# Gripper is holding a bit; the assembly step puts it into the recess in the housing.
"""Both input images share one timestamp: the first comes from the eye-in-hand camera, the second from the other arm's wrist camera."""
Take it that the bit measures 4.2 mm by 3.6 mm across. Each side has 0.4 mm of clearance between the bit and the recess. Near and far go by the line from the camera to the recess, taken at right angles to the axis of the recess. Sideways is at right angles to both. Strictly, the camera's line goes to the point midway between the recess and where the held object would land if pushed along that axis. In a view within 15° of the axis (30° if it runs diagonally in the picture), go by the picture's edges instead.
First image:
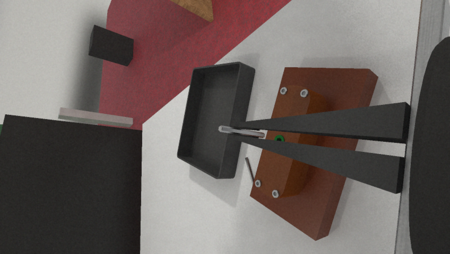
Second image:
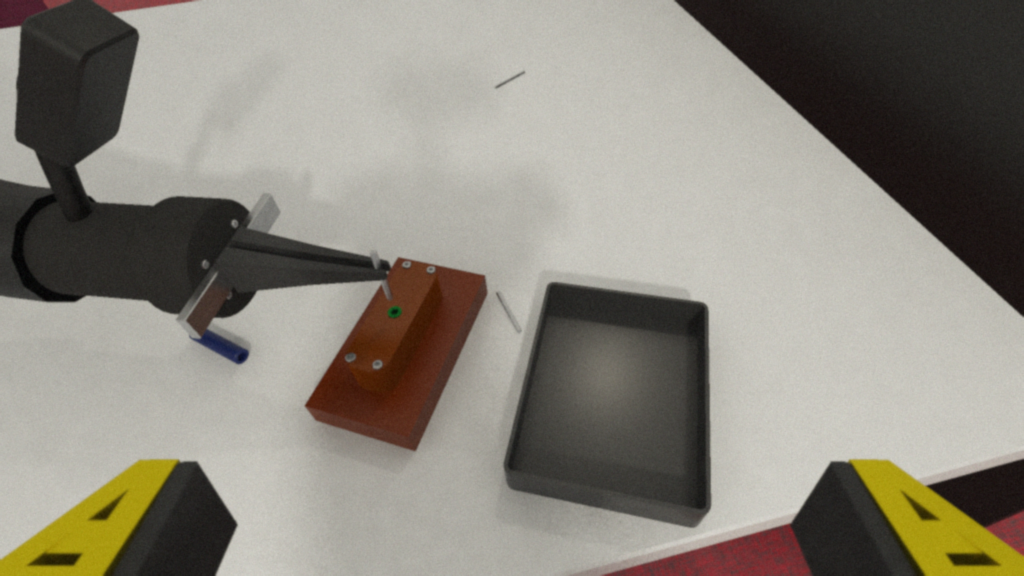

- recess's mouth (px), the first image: [278, 140]
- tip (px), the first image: [263, 135]
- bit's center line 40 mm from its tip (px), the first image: [222, 128]
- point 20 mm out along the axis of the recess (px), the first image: [262, 138]
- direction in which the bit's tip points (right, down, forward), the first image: [0.76, 0.13, 0.64]
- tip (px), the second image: [390, 298]
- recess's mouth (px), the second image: [394, 311]
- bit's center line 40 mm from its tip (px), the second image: [373, 253]
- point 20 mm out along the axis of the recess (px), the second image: [387, 292]
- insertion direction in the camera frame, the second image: [0.05, 0.64, 0.77]
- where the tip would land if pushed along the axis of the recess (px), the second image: [396, 314]
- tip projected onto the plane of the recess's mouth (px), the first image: [276, 137]

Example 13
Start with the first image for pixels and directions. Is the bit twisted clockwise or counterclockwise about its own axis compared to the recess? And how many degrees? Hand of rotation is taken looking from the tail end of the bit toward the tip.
Can't tell exactly from this view: probably between 0° and 43° counterclockwise. I'd look again from closer, or from another side.

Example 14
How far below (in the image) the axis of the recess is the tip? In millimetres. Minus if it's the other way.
-2.2

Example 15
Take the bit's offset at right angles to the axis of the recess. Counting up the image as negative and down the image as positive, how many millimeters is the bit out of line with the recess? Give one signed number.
-2.2 mm
